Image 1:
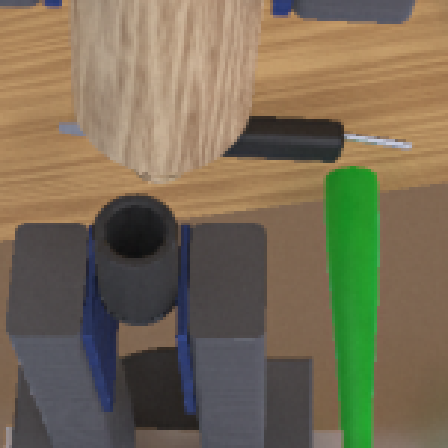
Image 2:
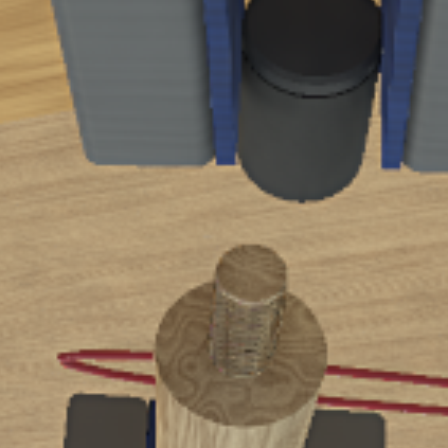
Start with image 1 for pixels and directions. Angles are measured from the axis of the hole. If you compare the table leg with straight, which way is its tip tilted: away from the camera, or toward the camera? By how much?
Away from the camera, 6.3 degrees

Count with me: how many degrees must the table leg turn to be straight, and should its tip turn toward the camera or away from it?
6.3 degrees, toward the camera.

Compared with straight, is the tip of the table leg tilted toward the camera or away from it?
The tip is tilted 6.3° away from the camera.

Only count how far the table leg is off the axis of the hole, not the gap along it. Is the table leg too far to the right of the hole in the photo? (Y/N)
Y

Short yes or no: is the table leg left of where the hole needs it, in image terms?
No

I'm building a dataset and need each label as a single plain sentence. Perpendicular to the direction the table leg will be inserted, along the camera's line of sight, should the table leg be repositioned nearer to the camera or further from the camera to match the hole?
It should be repositioned further from the camera.

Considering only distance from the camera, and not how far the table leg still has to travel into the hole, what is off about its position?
It is too close to the camera

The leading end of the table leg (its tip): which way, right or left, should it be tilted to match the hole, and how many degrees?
Right, 1.9°

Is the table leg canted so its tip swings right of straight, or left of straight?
Left
